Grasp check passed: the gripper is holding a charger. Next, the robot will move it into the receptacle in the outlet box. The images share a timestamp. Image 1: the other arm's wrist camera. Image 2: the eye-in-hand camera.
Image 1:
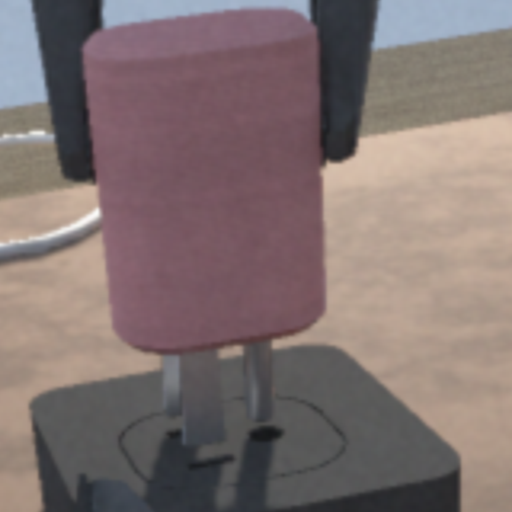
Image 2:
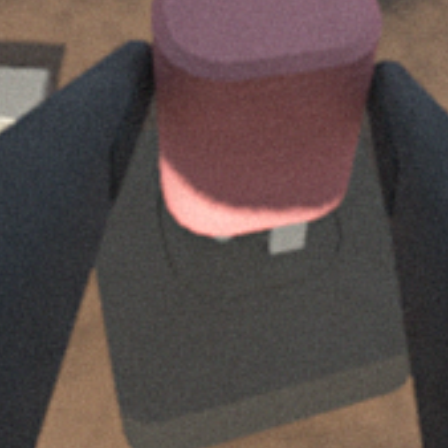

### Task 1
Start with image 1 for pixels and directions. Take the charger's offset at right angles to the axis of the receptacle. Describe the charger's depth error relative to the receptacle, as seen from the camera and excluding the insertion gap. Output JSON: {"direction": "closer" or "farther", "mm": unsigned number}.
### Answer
{"direction": "farther", "mm": 2.6}
